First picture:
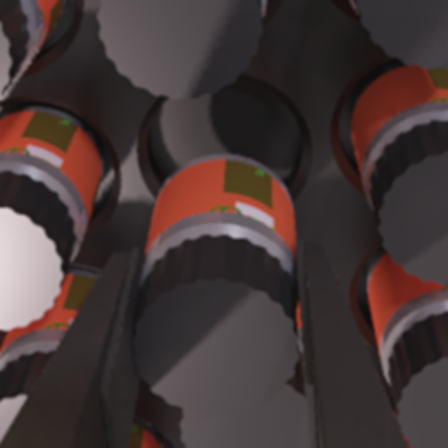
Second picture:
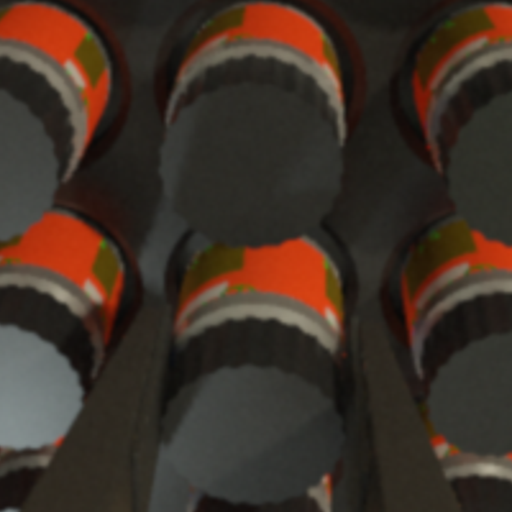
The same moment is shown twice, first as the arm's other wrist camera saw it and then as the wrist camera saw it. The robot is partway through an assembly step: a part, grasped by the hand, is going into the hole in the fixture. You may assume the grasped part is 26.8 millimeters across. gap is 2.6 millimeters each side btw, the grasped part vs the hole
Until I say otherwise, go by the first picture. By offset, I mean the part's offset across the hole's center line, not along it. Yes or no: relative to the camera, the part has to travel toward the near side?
Yes

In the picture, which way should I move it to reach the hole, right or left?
left

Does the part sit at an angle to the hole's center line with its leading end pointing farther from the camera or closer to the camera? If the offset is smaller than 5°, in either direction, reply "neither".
neither
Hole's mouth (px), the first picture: (224, 154)
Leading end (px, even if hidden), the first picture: (224, 210)
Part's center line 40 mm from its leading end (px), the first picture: (215, 347)
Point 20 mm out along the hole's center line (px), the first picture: (220, 204)
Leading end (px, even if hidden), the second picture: (262, 287)
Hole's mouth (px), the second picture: (261, 289)
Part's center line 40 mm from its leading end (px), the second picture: (252, 436)
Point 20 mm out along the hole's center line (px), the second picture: (257, 351)
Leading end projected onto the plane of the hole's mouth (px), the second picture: (264, 257)
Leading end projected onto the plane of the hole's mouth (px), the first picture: (226, 183)

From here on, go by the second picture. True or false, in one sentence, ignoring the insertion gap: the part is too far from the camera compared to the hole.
False, it is not too far from the camera.

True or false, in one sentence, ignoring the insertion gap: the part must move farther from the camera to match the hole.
True, it must move farther from the camera.
